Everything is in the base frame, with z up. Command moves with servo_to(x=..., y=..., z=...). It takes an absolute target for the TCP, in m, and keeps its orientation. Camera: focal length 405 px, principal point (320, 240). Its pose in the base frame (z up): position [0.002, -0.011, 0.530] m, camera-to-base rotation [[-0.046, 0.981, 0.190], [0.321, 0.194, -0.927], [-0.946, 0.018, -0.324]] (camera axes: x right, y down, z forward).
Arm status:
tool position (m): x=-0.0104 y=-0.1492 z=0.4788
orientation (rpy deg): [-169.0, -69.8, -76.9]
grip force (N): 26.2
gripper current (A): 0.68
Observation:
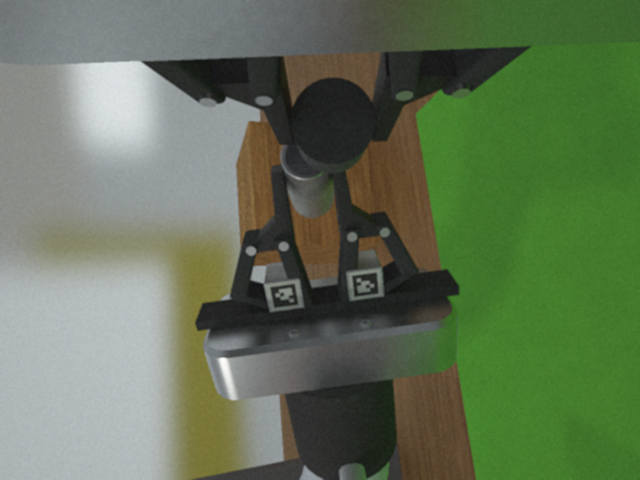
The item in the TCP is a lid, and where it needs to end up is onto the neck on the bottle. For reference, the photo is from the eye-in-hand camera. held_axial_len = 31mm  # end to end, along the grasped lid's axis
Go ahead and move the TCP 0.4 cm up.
servo_to(x=-0.0104, y=-0.1492, z=0.4828)
